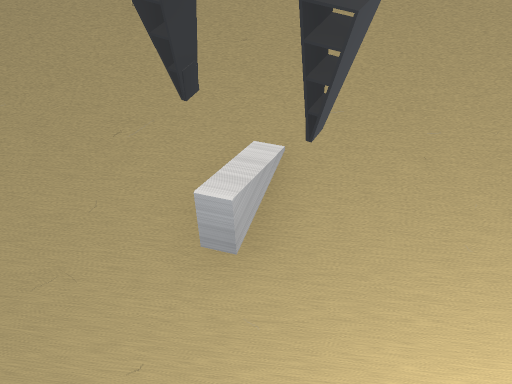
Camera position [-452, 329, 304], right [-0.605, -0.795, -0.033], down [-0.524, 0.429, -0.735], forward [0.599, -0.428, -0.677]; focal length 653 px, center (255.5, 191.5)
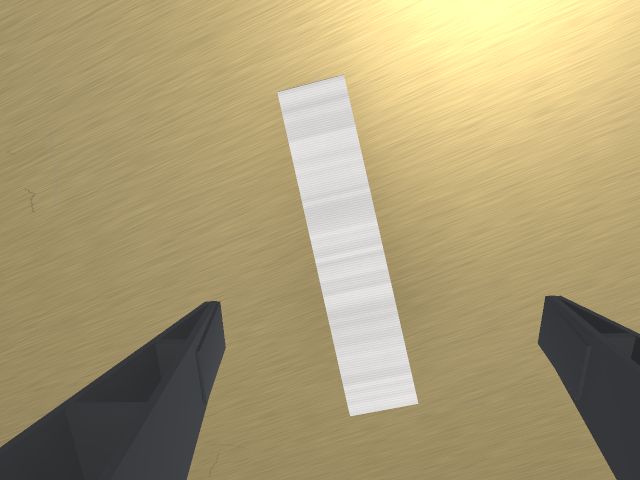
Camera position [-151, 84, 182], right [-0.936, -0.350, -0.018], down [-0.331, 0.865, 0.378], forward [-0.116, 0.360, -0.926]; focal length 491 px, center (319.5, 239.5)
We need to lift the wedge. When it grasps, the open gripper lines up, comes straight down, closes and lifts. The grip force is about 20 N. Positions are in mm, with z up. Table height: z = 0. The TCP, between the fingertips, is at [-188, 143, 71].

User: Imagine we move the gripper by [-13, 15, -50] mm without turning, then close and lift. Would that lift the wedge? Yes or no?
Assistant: Yes

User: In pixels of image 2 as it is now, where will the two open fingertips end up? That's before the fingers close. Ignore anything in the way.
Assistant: [271, 295] and [496, 291]

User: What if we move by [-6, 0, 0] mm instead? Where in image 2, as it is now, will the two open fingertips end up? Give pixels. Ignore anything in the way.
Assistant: [245, 331] and [561, 327]

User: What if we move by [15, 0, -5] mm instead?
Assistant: [174, 297] and [483, 292]

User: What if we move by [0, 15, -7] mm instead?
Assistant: [213, 352] and [505, 349]

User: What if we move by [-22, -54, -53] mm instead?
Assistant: [366, 128] and [621, 121]

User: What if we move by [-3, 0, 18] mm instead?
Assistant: [220, 369] and [583, 365]

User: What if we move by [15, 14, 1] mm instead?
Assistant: [153, 350] and [464, 346]
